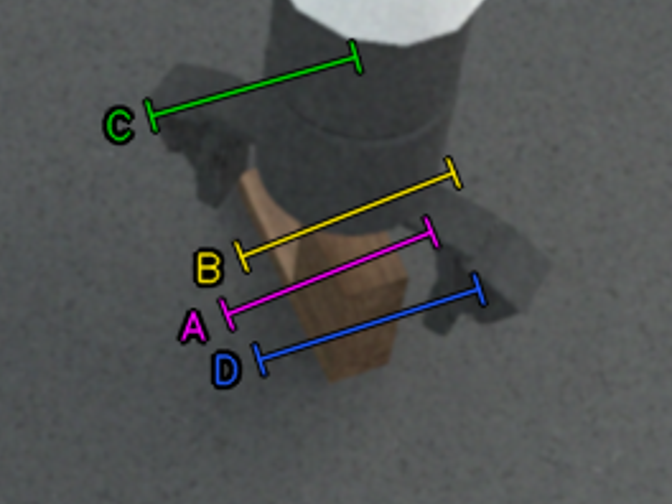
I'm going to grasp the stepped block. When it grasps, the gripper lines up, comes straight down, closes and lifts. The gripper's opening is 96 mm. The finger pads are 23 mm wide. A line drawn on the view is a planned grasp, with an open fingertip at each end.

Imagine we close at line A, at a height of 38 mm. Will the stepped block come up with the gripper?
Yes
